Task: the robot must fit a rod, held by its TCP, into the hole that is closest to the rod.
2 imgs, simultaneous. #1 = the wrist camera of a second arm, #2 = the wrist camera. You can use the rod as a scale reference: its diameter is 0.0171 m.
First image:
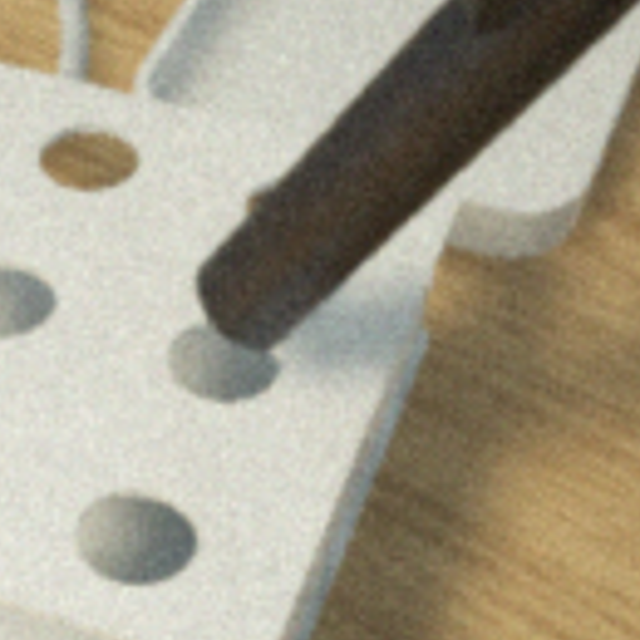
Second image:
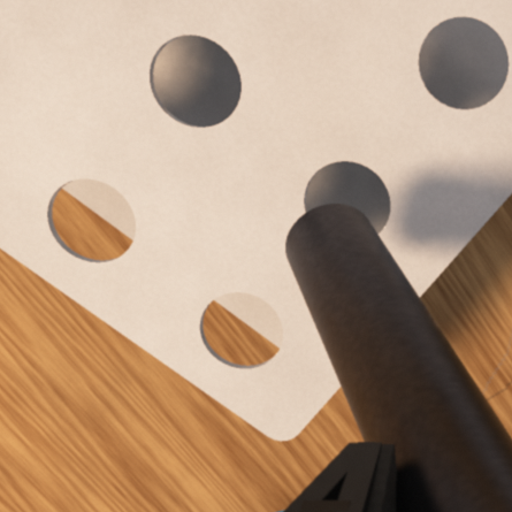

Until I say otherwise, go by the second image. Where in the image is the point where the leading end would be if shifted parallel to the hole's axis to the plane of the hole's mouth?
(344, 221)
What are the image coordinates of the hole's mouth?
(347, 203)
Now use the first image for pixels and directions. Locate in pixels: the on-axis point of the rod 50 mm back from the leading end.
(460, 81)
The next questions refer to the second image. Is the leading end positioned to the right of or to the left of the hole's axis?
Left
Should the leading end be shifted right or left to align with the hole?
Right
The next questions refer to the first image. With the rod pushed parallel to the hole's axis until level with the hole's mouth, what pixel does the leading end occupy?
(227, 378)
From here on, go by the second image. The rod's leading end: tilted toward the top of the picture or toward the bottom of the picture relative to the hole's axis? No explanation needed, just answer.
Up
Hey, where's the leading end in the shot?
(328, 238)
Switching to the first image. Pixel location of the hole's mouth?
(223, 360)
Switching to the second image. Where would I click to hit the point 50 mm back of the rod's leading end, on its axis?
(416, 403)
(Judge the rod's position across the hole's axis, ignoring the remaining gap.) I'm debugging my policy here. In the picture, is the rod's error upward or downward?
Downward
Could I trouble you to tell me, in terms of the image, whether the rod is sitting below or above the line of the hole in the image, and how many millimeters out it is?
Below, 3.8 mm
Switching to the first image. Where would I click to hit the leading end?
(234, 310)
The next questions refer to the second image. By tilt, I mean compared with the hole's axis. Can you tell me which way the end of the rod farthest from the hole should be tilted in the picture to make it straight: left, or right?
Left
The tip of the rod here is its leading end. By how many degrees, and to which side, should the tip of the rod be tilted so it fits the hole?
26° to the right
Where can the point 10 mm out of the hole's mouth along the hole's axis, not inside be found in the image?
(336, 214)
